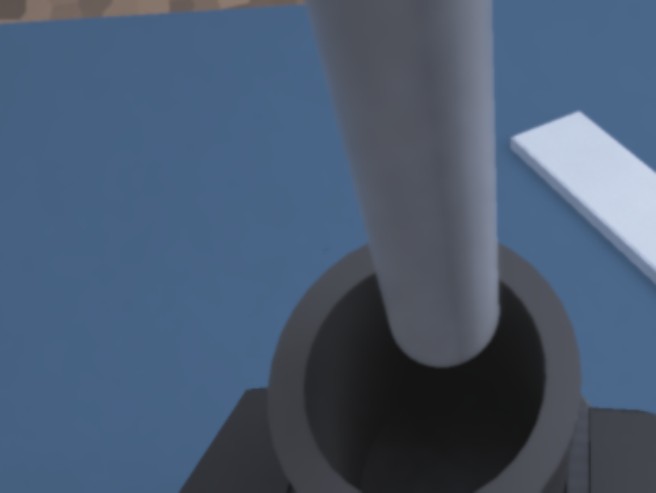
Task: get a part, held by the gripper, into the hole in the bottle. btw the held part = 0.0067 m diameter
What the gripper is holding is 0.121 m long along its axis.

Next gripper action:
It's lined up and straight, so slide it straight in.
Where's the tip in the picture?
(444, 311)
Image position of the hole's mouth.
(425, 371)
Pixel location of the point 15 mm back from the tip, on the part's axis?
(427, 187)
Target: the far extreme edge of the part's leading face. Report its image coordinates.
(435, 261)
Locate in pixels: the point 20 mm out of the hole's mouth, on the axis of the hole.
(397, 233)
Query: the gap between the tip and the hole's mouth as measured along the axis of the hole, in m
0.0079
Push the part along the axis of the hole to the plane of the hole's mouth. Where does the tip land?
(450, 357)
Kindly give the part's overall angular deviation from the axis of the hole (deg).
0
